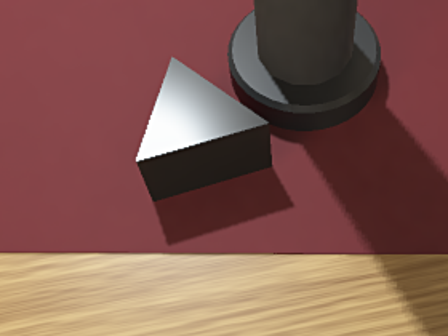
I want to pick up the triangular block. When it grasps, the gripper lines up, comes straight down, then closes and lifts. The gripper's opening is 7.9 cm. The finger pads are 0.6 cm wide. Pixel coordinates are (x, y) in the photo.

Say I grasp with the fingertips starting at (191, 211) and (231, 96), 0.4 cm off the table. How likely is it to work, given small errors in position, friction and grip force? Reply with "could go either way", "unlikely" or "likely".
could go either way
